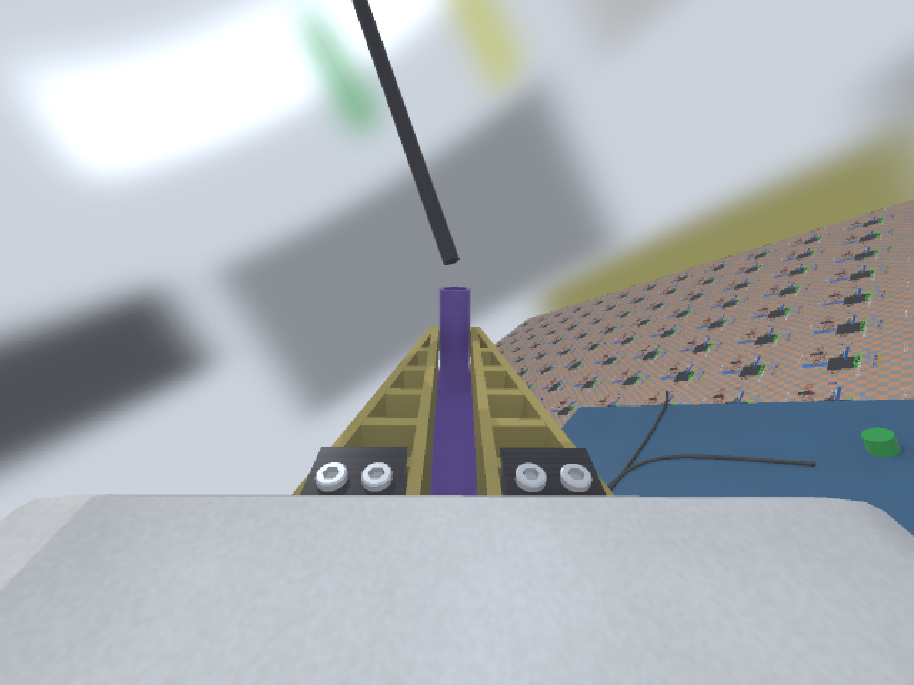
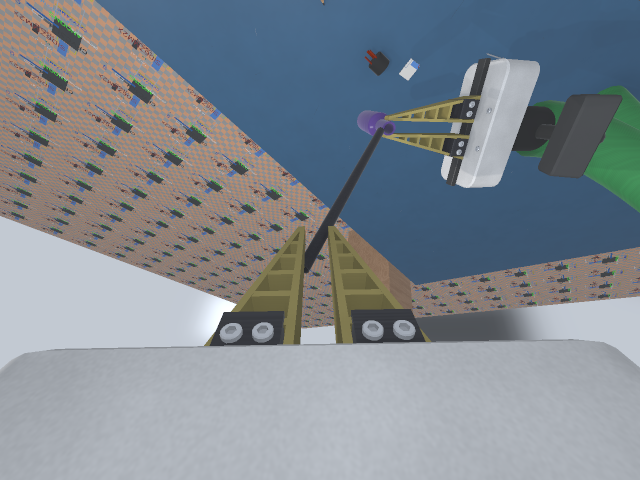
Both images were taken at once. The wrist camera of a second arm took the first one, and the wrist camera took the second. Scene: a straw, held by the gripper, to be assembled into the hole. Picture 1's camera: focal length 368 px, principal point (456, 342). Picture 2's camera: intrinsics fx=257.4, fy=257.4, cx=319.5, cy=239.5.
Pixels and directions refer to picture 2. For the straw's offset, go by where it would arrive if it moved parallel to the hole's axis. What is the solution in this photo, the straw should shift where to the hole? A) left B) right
B
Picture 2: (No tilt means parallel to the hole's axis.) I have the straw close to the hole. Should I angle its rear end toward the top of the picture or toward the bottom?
Top
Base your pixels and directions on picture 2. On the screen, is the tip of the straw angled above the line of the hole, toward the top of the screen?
Yes
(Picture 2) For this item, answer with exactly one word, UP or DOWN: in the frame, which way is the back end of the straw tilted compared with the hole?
DOWN
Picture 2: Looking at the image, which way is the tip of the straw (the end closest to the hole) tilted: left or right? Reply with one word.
right
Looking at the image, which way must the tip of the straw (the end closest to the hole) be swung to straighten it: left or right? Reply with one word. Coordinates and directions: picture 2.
left
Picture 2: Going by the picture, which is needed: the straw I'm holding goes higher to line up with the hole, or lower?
higher
